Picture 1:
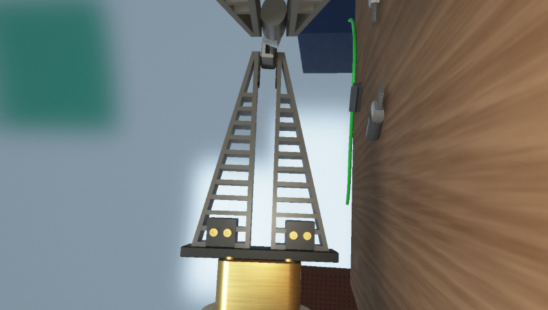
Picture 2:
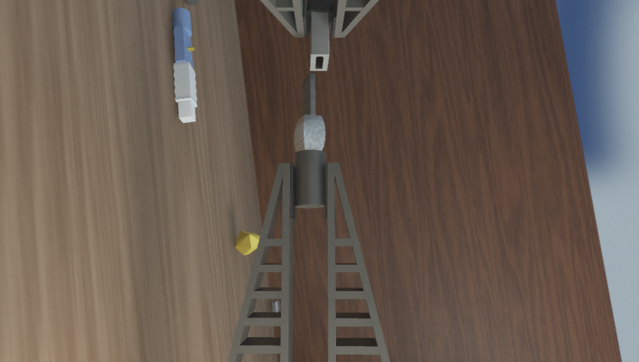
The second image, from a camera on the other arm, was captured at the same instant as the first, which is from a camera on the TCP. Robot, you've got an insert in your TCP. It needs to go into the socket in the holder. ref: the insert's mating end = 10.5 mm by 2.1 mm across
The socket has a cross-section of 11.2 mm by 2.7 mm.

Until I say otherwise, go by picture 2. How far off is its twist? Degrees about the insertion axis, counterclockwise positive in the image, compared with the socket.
-17
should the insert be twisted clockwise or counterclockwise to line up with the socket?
counterclockwise
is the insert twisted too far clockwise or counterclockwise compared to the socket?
clockwise
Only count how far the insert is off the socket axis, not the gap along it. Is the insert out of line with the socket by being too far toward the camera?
Yes
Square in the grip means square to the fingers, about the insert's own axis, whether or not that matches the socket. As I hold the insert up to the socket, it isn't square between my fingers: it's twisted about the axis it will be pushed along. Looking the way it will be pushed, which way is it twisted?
Clockwise
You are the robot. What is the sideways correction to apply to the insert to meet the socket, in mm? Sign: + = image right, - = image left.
+4.5 mm
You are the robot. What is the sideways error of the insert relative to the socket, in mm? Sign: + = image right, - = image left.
-4.5 mm
